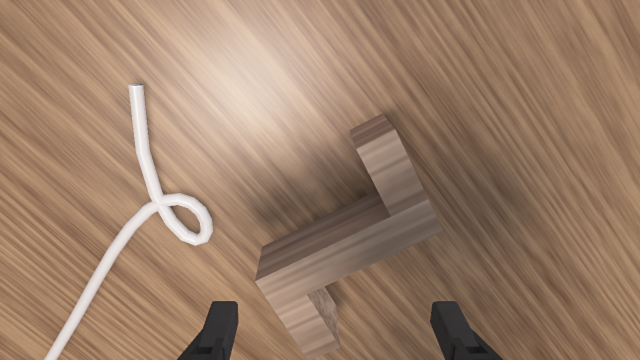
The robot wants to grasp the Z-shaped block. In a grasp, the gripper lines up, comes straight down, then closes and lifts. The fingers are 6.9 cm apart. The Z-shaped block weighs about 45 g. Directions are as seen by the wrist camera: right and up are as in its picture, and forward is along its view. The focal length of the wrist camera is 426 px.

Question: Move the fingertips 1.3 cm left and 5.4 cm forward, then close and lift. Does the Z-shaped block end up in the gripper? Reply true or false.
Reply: true

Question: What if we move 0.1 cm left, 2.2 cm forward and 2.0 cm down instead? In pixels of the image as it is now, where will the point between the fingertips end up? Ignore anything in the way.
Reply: [331, 343]
